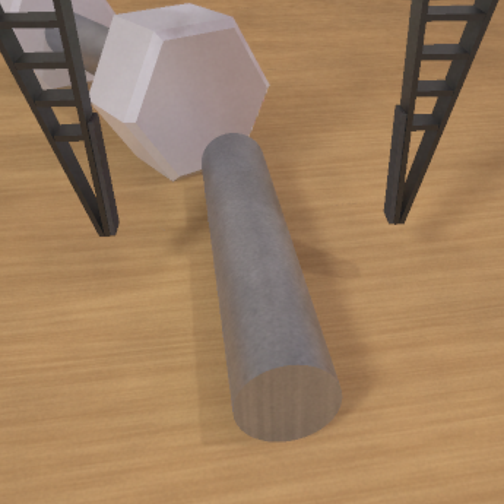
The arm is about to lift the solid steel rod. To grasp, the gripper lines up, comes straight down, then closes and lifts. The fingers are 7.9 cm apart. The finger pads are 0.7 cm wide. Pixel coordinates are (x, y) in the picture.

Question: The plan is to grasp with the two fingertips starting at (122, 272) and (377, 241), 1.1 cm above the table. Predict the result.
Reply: It's held firmly, and lifts cleanly.
